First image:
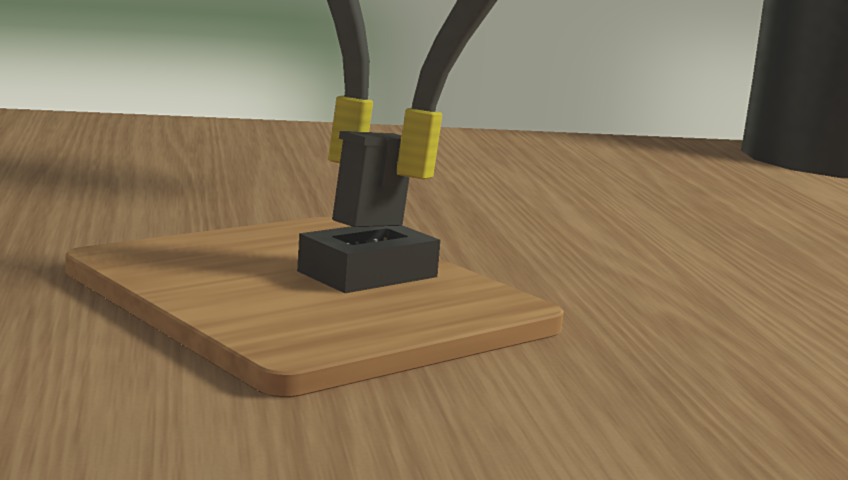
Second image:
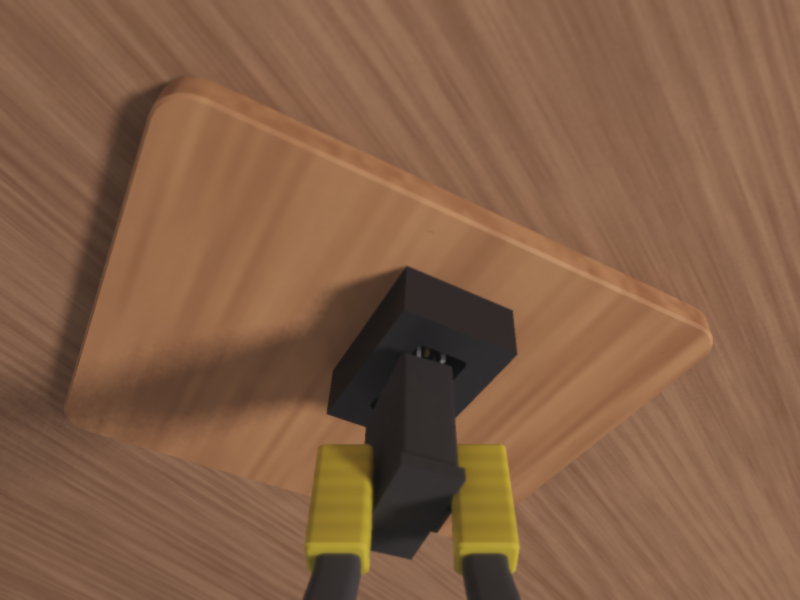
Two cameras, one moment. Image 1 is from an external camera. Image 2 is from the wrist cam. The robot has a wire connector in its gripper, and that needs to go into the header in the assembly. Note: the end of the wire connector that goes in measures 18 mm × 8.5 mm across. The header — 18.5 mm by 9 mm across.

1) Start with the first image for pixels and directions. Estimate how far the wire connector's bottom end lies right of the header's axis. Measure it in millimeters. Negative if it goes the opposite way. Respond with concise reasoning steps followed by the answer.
Leading end at (367, 223), header at (370, 236)
Gap along the axis ≈ 3.1 mm
Pushed straight in, it lands at (366, 234)
Its miss has a component of 3.7 px left
Scale that way ≈ 3.96 px/mm
Offset = 3.7 / 3.96 = 0.9 mm
Answer: -0.9
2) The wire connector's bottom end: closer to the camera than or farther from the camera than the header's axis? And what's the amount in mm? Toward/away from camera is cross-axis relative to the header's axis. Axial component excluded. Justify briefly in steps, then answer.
The first image: leading end at (367, 223), header at (370, 236)
The second image: leading end at (407, 396), header at (416, 386)
Let g be the gap along the axis, d the offset away from the first image's camera, and s the offset to the right in the first image
s ≈ -0.9 mm
In the first image it looks 3.4 mm out along the axis: 0.96 g + 0.26 d = 3.4
In the second image it looks 1.8 mm out along the axis: 0.78 g - 0.58 d - 0.26 s = 1.8
Solving: g = 3.1 mm, d = 1.5 mm
Answer: 1.5 mm farther
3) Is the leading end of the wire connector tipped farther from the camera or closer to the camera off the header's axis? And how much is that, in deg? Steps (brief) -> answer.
If it were straight, the wire connector would be seen about 75° from end-on
It's seen about 80° from end-on
Its back end leans 80 - 75 = 5° farther from the camera, so its leading end points closer to the camera
Answer: 5° closer
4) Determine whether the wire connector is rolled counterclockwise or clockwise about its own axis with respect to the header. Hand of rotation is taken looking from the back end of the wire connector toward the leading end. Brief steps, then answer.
Across its leading end, its midline runs from (355, 219) to (379, 226)
Matched to the header, that would run from (357, 219) to (378, 226)
So it's rolled about 7° counterclockwise
Answer: counterclockwise
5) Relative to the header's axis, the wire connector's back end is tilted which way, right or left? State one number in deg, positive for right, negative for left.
4
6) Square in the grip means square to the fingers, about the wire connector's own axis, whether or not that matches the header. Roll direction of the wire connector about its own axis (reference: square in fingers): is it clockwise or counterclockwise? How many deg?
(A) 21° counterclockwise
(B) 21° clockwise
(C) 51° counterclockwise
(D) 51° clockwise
B
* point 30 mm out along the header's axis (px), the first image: (378, 119)
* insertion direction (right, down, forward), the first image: [-0.08, 0.96, 0.26]
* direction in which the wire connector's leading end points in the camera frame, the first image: [-0.15, 0.97, 0.17]
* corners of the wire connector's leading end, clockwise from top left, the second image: (402, 350), (453, 365), (411, 438), (364, 425)
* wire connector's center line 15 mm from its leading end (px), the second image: (406, 471)
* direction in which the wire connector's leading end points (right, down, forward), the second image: [0.00, -0.61, 0.80]
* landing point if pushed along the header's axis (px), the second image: (408, 382)
